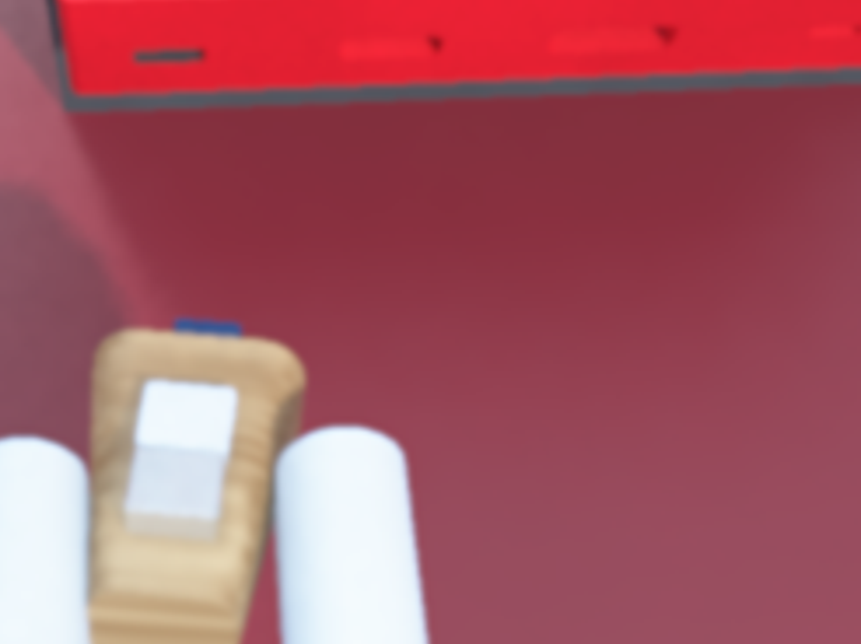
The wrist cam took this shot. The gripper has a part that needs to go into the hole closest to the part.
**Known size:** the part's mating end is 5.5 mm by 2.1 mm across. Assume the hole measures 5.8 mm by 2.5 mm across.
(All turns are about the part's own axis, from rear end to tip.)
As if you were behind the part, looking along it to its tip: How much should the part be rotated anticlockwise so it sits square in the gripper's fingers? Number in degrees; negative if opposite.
+2

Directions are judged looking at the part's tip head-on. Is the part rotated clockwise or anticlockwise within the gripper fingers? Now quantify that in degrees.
2° anticlockwise
